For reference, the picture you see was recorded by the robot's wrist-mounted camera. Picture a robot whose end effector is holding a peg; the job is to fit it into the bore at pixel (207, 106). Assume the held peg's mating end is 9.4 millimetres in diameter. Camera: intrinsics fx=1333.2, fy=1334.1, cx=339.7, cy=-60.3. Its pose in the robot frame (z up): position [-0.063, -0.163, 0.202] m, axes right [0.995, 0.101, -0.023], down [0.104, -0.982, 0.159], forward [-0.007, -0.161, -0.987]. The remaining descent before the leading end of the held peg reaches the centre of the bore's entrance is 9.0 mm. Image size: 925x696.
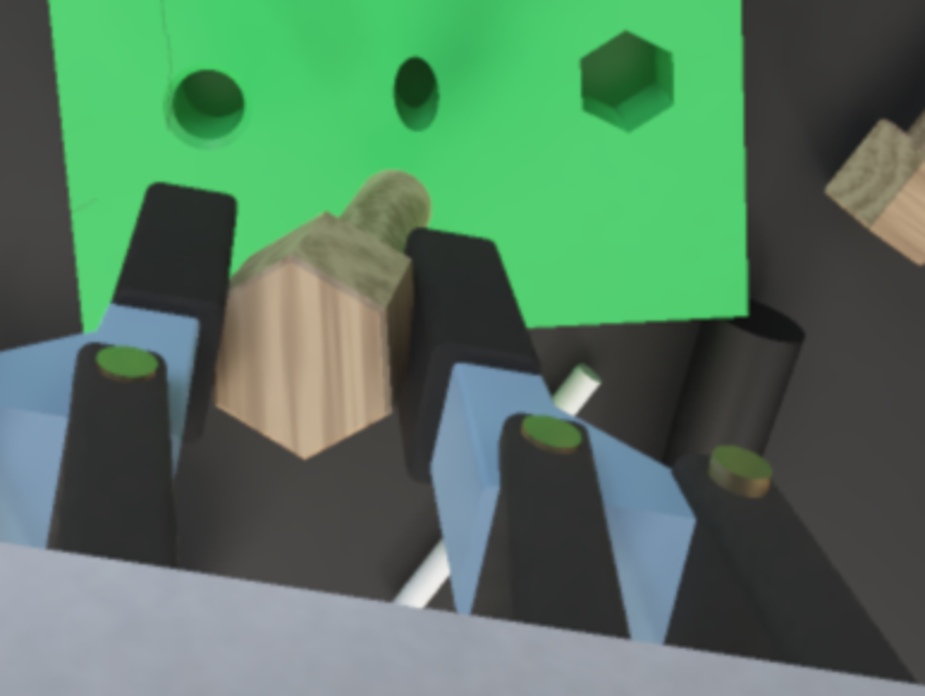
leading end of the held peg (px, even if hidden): (396, 204)
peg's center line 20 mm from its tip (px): (362, 257)
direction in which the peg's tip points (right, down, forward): [0.23, -0.10, 0.97]
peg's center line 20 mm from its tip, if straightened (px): (399, 268)
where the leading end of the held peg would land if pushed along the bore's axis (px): (394, 179)
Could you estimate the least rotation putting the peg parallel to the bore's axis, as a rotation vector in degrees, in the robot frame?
[2, 12, 0]
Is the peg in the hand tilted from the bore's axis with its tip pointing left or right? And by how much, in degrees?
12 degrees right
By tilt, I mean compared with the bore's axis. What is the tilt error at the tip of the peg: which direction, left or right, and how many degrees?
Right, 12°
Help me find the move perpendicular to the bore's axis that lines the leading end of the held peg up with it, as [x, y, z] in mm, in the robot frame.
[-25.5, 7.2, 0.0]
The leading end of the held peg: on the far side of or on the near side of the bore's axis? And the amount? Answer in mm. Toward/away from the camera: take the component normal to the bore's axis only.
6 mm to the far side
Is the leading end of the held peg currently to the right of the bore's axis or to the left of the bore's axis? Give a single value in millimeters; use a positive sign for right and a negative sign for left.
26
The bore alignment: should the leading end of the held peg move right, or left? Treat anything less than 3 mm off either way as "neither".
left
